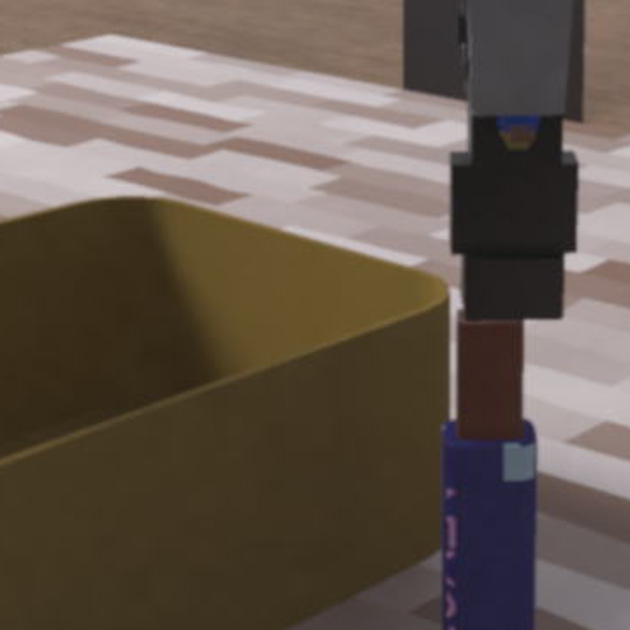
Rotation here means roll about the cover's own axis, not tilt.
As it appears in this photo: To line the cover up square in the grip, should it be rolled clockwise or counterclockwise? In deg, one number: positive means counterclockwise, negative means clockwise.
0

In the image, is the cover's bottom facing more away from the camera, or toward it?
away

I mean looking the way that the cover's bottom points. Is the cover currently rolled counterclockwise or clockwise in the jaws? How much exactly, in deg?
0 deg
